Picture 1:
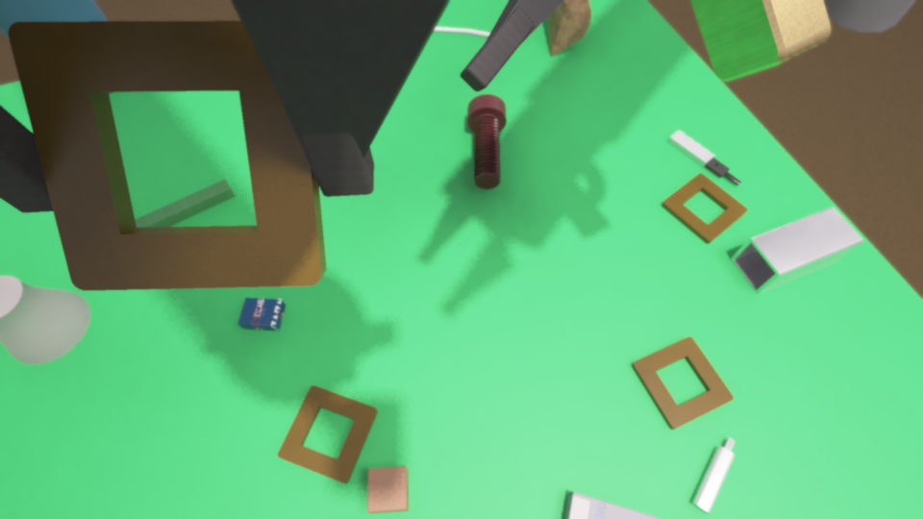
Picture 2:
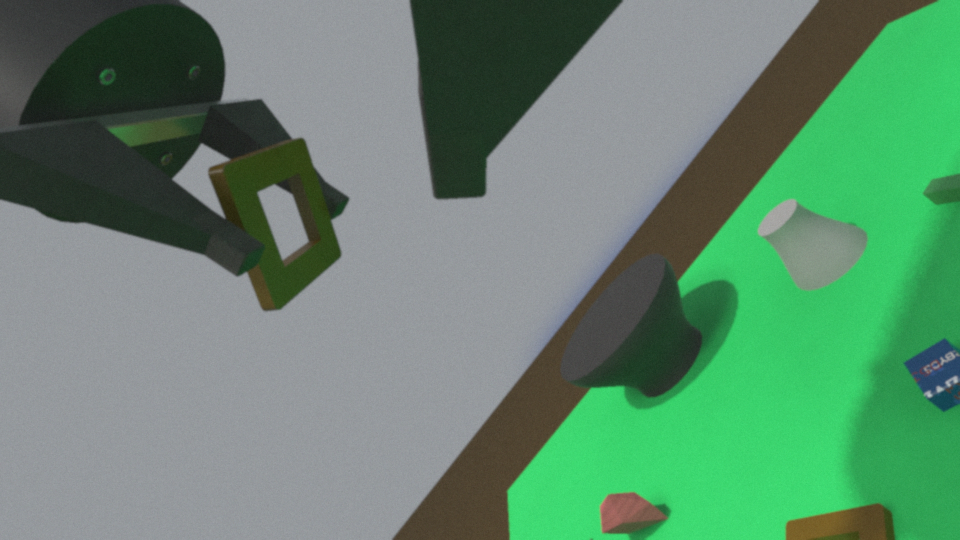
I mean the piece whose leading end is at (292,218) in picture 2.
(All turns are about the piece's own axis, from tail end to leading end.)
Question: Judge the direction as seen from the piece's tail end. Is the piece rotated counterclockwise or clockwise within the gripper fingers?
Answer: Clockwise
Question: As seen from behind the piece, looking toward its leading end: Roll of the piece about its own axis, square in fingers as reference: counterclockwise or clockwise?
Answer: Clockwise
